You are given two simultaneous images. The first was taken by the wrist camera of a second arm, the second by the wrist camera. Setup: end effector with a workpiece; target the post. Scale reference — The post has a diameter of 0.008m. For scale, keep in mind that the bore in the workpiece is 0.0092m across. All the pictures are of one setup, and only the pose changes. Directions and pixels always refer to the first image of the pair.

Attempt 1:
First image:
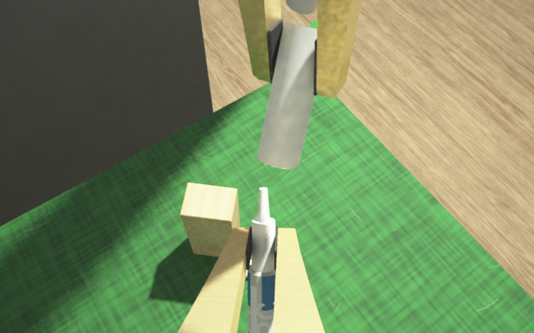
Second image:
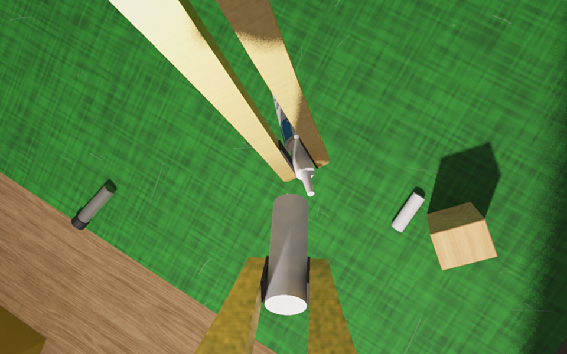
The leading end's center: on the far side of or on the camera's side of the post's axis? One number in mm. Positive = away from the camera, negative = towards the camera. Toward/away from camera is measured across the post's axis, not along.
-12.2
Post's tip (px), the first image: (263, 188)
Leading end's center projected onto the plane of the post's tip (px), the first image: (277, 200)

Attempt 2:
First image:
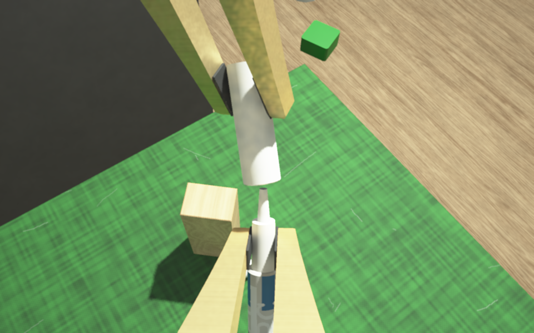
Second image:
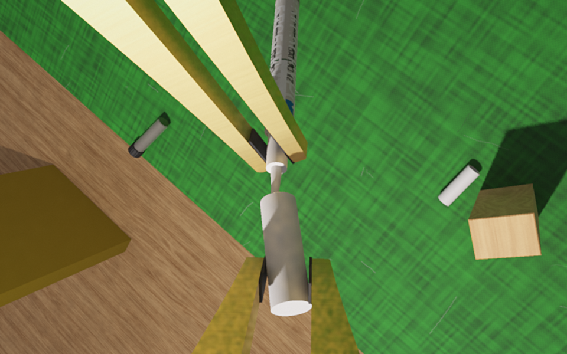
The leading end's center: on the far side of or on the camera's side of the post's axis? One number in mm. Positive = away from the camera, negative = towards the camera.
1.6
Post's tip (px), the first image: (263, 188)
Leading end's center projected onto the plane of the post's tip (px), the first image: (262, 187)

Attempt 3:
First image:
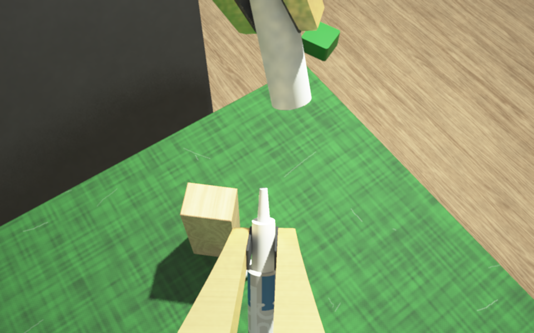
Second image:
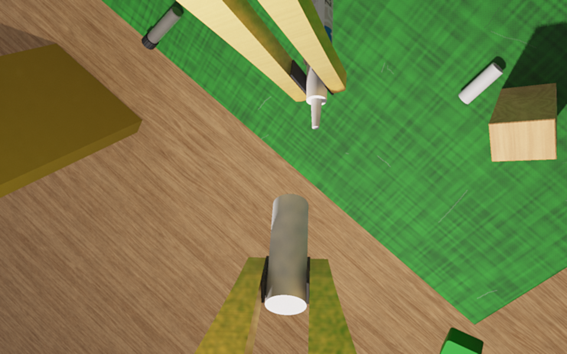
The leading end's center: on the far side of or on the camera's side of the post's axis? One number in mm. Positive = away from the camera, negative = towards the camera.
-0.3
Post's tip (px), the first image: (263, 188)
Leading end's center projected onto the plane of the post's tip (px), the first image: (290, 189)

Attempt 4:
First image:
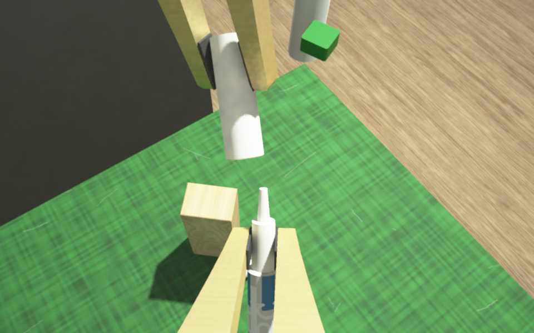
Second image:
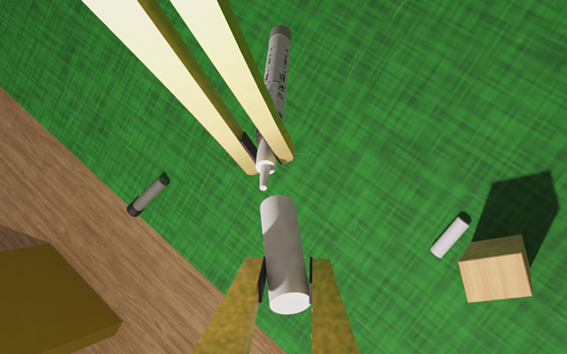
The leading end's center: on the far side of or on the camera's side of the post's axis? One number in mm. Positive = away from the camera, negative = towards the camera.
2.0
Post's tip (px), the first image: (263, 188)
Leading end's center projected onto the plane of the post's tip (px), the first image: (245, 187)

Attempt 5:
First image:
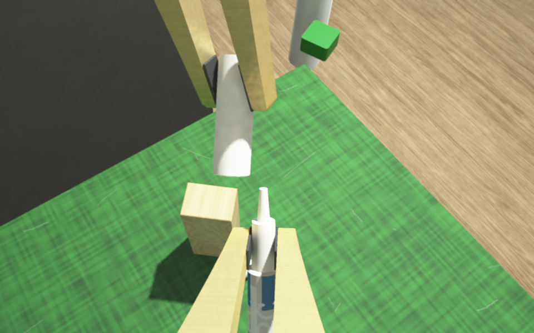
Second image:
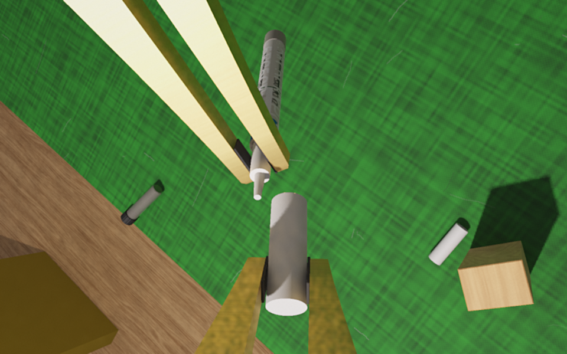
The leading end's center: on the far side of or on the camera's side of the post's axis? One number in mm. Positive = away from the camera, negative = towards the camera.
4.8
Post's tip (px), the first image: (263, 188)
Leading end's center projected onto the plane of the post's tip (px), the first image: (231, 184)

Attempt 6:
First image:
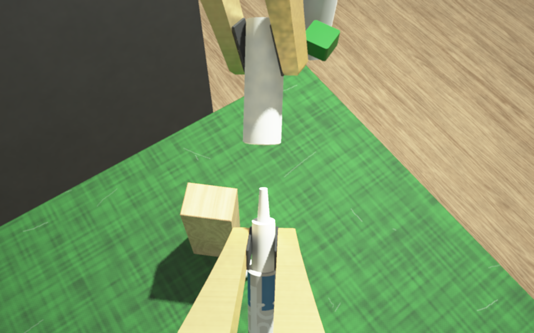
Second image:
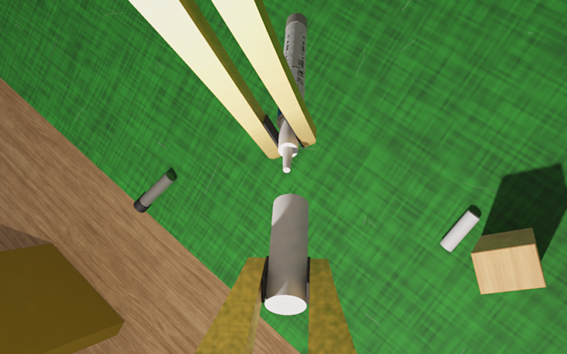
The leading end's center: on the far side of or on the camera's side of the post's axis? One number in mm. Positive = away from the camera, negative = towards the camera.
3.4
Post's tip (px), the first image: (263, 188)
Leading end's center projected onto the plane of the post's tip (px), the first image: (262, 185)
